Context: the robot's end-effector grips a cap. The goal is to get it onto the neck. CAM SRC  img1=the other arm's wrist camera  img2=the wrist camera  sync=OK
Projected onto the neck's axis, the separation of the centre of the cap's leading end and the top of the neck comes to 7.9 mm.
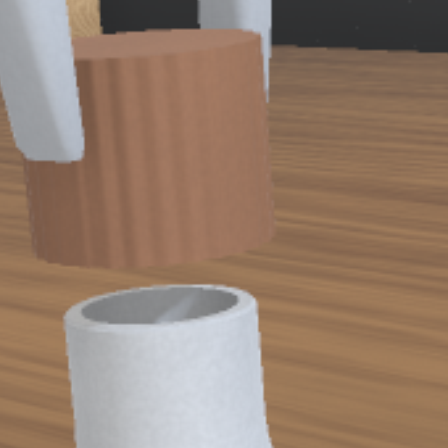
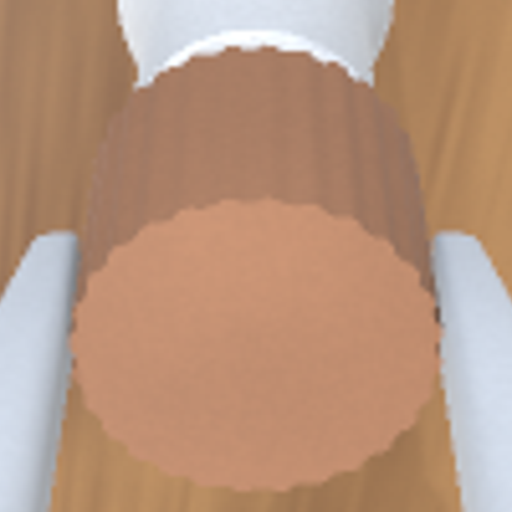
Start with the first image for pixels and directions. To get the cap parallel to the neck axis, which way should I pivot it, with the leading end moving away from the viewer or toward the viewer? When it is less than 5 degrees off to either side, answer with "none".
none
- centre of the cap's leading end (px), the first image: [154, 241]
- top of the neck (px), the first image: [160, 305]
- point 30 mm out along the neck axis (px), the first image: [137, 57]
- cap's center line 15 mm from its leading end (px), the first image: [143, 117]
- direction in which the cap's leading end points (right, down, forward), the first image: [0.07, 0.95, 0.29]
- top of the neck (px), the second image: [255, 142]
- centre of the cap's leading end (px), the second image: [255, 187]
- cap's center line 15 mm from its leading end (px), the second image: [255, 287]
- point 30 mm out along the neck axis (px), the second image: [255, 342]
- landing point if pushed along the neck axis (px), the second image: [255, 141]
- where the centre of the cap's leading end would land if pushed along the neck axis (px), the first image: [160, 305]
